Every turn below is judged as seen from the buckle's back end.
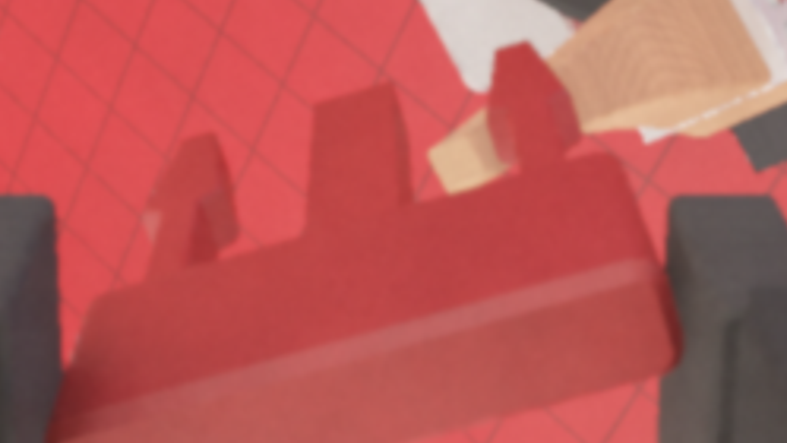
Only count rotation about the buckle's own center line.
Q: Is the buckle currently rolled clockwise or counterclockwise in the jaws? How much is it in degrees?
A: 17.2 degrees counterclockwise
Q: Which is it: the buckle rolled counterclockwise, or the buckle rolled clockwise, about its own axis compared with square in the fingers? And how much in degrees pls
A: 17.2 degrees counterclockwise
